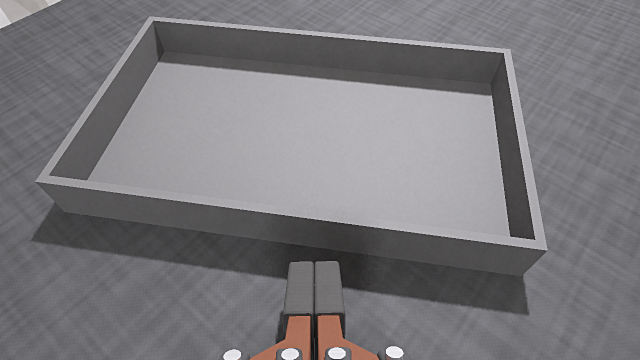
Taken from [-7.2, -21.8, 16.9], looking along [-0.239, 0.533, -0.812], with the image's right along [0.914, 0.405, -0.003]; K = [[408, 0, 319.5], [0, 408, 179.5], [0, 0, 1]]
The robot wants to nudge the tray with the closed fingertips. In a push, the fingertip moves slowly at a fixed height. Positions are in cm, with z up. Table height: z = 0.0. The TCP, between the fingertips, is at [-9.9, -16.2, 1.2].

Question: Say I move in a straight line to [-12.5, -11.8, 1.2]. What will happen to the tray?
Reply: It slides along with almost no turn.

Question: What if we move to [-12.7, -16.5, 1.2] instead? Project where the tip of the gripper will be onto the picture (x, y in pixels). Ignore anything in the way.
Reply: [251, 263]

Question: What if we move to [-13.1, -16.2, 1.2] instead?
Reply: [244, 253]
